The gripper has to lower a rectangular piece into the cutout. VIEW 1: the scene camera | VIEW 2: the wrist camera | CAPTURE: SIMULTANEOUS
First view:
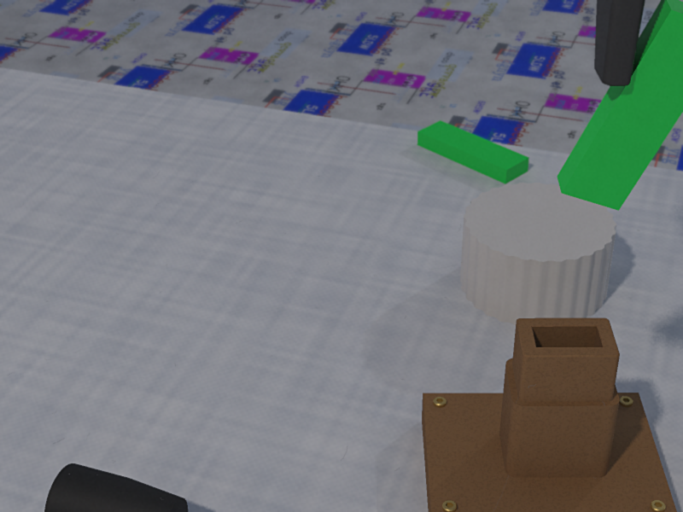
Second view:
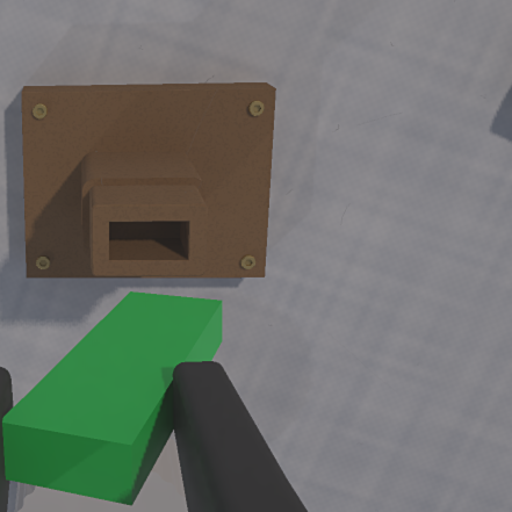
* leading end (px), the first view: (587, 193)
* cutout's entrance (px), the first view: (567, 336)
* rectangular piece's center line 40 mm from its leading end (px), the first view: (664, 70)
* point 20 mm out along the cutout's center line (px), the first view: (574, 280)
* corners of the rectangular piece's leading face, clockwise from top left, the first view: (556, 176), (613, 193), (618, 210), (561, 193)
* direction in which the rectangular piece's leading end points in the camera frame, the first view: [-0.34, 0.73, 0.60]
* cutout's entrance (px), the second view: (148, 241)
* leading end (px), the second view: (175, 315)
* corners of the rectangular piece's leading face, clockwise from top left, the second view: (130, 291), (222, 300), (222, 341), (130, 330)
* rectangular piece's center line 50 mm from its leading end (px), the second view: (81, 439)
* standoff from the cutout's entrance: 51.4 mm
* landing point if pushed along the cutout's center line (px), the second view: (150, 226)
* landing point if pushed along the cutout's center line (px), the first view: (568, 344)

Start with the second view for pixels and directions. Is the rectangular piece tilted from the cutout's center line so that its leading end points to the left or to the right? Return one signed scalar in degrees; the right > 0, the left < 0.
18

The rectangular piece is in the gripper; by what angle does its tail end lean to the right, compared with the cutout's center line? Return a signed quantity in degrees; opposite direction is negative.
-18

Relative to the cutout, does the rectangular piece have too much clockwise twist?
No.

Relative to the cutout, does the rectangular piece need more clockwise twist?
Yes.

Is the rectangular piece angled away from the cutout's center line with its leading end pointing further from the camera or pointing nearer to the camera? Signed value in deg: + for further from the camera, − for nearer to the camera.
11

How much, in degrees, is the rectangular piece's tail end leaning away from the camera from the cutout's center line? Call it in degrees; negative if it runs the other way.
-11

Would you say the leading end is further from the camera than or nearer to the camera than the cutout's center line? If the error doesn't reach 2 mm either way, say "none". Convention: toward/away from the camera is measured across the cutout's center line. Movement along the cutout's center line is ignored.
nearer

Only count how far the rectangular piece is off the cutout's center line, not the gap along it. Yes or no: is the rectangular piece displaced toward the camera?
Yes

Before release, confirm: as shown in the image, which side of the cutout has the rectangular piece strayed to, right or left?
Right
